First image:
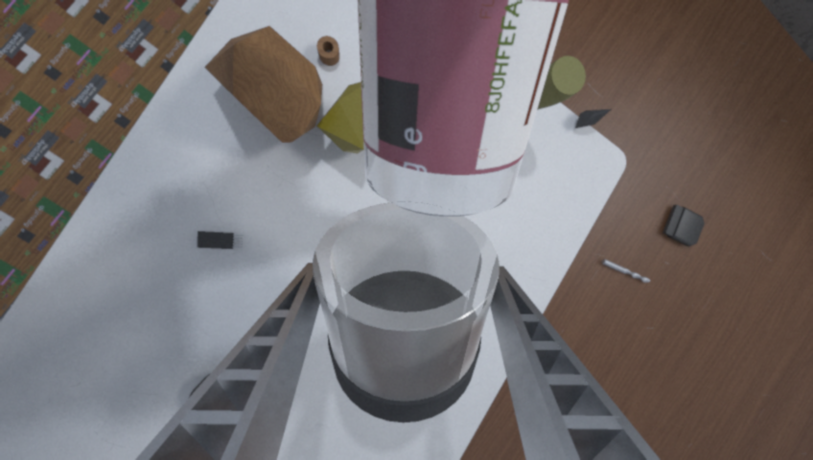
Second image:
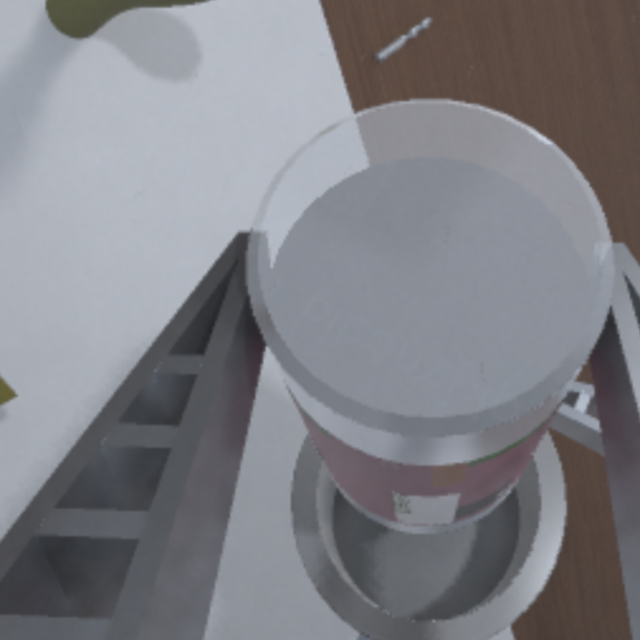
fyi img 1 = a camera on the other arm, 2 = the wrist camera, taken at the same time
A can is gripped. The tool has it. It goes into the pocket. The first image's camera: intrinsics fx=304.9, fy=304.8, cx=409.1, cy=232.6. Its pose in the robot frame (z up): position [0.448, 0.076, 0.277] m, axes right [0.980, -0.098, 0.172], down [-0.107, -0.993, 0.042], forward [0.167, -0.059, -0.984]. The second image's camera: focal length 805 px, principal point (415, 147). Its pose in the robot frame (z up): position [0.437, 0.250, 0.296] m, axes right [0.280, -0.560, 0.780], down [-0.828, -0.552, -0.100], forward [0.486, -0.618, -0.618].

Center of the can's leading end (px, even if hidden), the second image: (425, 417)
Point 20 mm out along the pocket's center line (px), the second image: (429, 480)

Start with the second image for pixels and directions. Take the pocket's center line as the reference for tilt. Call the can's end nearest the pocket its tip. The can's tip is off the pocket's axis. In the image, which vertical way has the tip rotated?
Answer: Down

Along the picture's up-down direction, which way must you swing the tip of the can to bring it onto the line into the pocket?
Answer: Upward
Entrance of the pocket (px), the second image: (428, 491)
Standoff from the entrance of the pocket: 29 mm
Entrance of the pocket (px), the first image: (406, 250)
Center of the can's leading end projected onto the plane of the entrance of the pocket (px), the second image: (423, 439)
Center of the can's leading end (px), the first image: (438, 179)
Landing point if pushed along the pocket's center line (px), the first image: (432, 239)

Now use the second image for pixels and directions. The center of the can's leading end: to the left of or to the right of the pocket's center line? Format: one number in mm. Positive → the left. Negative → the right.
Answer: 1
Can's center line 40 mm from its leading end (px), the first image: (452, 54)
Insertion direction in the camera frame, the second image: [0.00, 0.51, 0.86]

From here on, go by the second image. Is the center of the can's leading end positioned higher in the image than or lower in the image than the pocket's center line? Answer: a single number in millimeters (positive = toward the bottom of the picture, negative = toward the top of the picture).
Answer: -13

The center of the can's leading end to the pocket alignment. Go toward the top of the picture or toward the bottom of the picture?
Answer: Down
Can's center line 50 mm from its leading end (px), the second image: (426, 353)
